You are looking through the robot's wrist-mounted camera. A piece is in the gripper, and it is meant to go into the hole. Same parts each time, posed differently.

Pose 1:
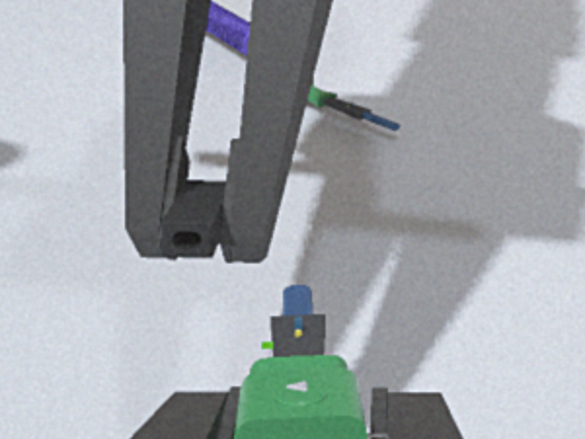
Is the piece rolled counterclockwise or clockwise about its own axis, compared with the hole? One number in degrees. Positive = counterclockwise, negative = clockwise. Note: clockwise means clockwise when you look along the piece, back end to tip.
3
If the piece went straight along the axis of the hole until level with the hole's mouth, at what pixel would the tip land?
(299, 276)
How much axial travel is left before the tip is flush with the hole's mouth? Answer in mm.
6 mm

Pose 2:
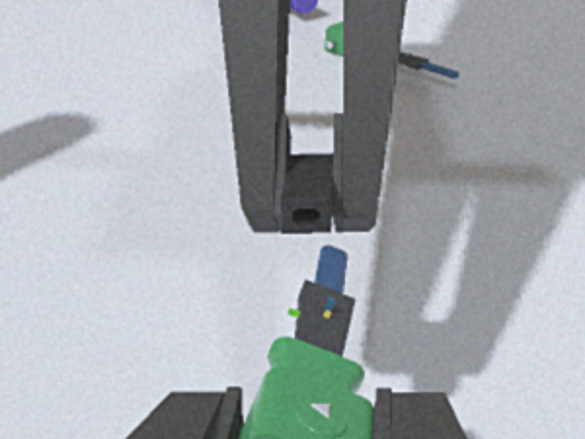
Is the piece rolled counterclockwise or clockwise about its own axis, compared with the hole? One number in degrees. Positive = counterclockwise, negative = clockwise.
-24
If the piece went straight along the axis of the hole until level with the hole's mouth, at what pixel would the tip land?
(335, 225)
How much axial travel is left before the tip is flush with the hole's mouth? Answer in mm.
11 mm

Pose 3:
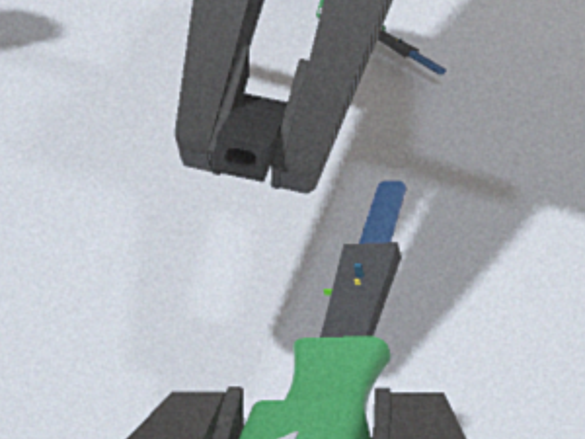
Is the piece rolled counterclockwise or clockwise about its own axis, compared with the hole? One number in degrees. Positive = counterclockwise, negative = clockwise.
21
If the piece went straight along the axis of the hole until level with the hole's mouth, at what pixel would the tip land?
(392, 185)
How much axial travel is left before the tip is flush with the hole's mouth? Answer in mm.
1 mm

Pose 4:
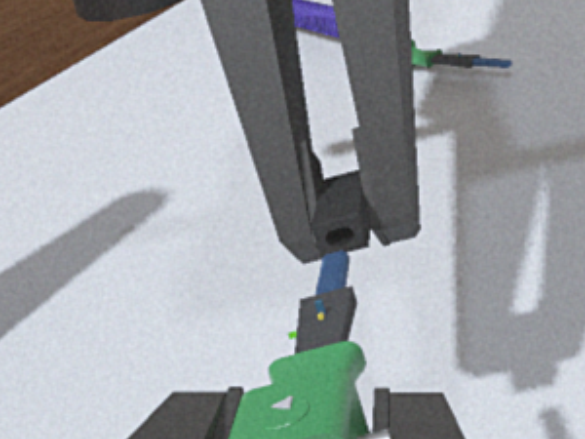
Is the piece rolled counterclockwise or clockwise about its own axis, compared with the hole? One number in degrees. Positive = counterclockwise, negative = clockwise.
0
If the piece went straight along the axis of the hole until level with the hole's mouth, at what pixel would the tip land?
(340, 237)
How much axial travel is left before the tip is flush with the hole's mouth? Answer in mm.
9 mm
